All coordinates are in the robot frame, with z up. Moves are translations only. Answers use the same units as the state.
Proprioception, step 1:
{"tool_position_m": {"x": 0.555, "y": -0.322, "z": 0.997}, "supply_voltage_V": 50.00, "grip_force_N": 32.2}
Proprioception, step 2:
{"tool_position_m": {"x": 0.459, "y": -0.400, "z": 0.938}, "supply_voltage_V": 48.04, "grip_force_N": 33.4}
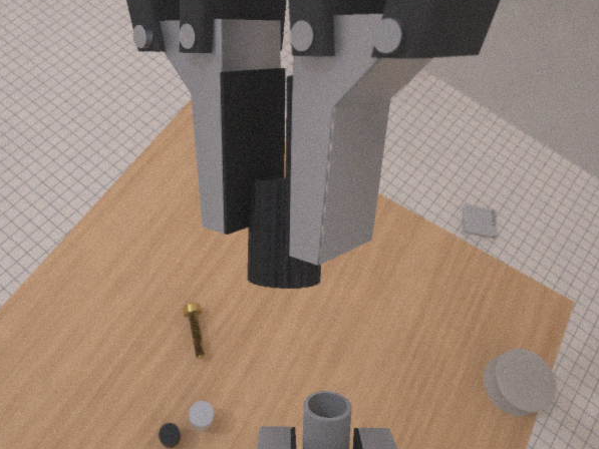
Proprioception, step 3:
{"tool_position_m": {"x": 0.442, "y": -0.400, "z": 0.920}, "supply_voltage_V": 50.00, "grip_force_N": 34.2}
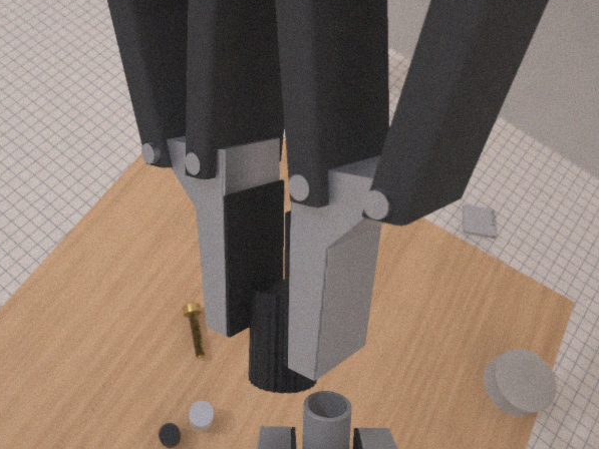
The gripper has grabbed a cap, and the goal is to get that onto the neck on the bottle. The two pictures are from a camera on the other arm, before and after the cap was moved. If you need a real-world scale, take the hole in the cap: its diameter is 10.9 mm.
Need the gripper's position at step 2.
{"x": 0.459, "y": -0.400, "z": 0.938}
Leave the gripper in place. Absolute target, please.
{"x": 0.442, "y": -0.400, "z": 0.920}
